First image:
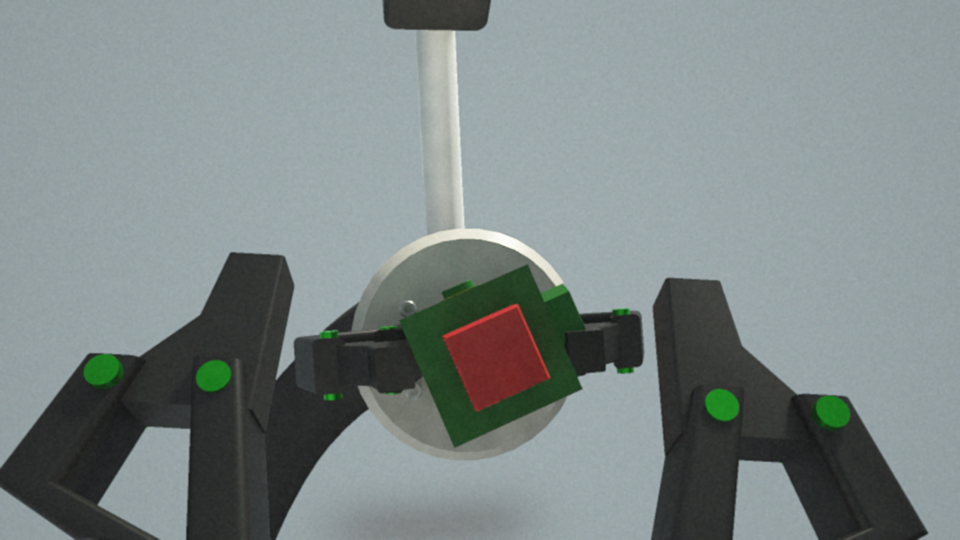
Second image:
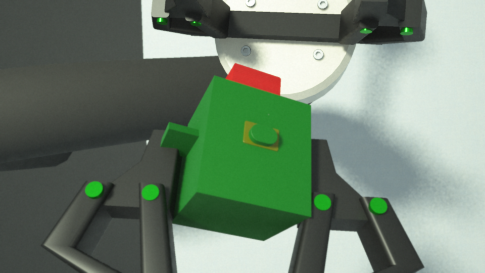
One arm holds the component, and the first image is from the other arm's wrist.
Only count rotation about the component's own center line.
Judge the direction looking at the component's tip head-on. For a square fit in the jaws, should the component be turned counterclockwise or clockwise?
clockwise

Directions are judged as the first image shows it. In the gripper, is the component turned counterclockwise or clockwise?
counterclockwise

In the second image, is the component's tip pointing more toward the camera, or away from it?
away
